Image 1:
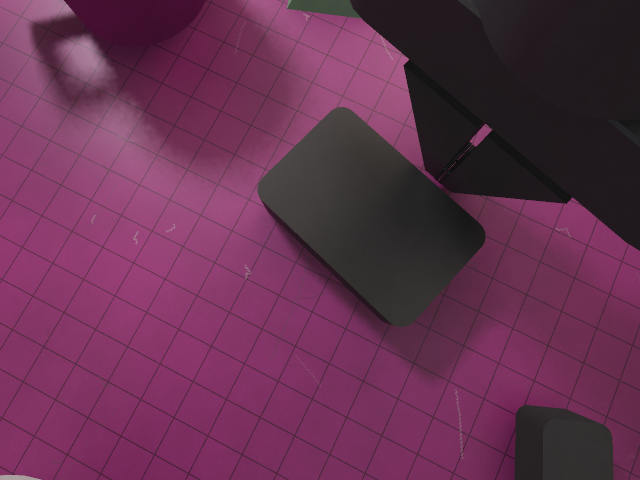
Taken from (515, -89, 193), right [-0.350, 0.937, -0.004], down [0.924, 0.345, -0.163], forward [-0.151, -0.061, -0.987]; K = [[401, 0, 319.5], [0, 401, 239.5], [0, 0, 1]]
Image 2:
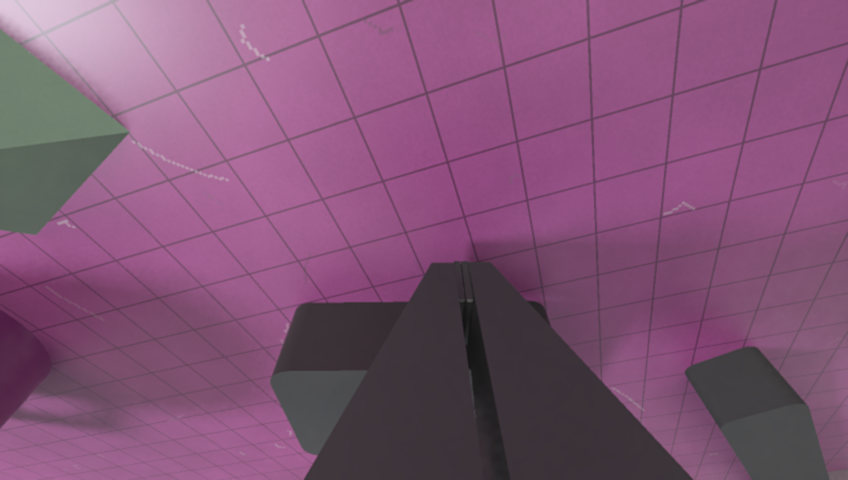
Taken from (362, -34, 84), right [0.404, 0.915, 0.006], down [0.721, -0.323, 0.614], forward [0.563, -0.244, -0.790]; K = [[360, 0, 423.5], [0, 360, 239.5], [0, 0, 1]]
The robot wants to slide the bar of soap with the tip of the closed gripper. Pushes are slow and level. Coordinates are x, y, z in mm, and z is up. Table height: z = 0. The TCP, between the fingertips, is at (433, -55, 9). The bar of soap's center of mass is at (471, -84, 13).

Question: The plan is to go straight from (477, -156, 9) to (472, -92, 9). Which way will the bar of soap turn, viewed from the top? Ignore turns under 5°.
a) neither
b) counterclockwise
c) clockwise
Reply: a
